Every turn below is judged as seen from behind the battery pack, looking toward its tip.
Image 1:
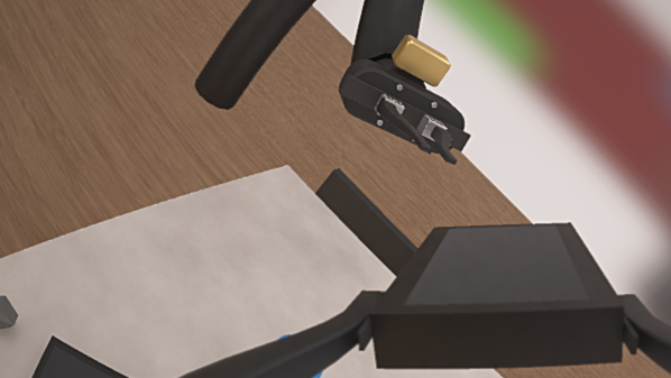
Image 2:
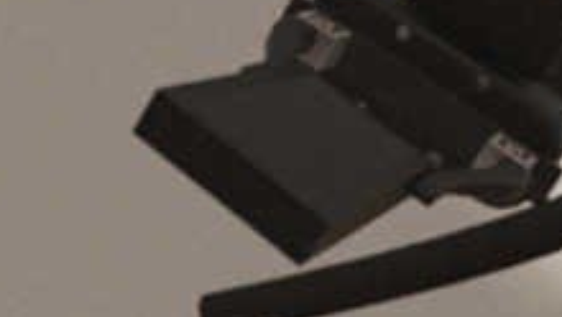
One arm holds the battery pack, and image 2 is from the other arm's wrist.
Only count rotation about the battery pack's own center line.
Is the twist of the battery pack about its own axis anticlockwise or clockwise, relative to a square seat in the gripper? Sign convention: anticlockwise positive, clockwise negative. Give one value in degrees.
3
